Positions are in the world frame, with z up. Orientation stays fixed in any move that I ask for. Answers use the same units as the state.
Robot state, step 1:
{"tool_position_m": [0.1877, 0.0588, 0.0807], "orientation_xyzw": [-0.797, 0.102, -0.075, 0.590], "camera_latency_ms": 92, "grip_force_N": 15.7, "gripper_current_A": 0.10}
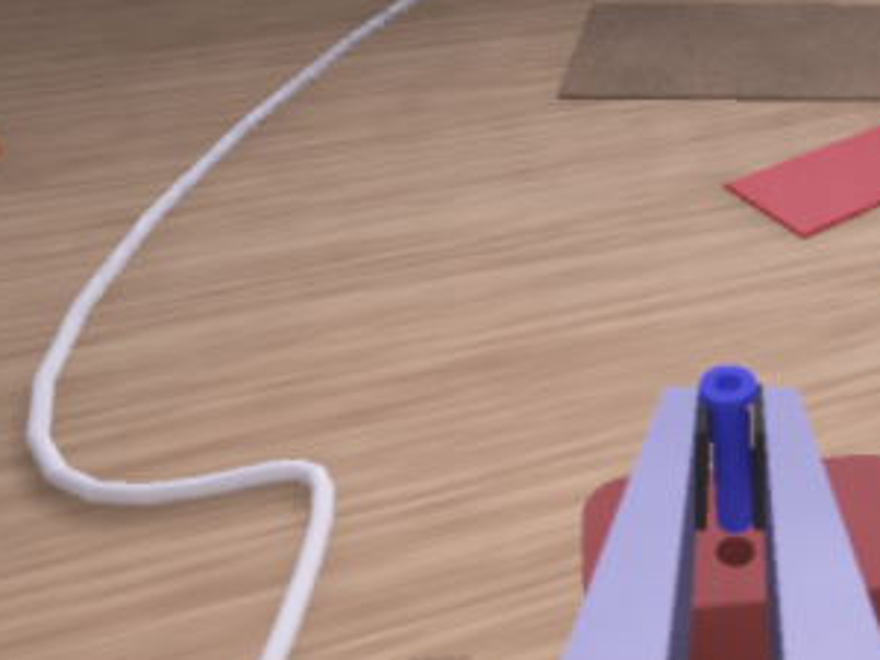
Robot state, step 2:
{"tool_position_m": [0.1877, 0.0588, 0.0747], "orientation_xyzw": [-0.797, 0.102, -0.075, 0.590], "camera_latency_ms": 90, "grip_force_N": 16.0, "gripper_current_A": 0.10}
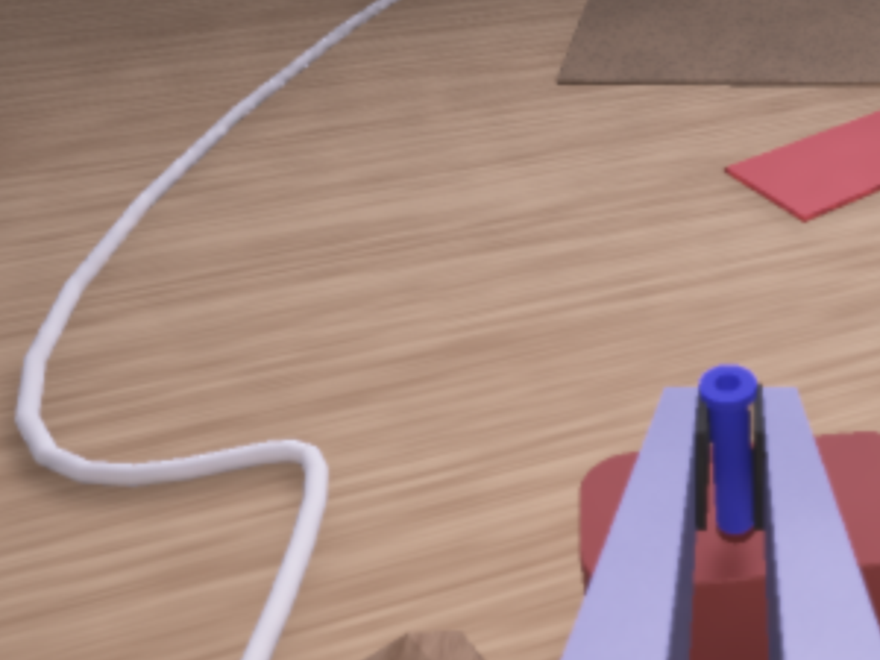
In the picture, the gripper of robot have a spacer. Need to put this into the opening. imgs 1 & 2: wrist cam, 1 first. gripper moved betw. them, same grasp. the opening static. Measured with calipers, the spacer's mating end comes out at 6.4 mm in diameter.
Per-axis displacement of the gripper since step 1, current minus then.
[0.0000, 0.0000, -0.0060]
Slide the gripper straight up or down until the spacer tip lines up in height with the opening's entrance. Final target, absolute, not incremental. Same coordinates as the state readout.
[0.1877, 0.0588, 0.0708]
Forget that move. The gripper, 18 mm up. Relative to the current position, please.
[0.0000, 0.0000, 0.0180]
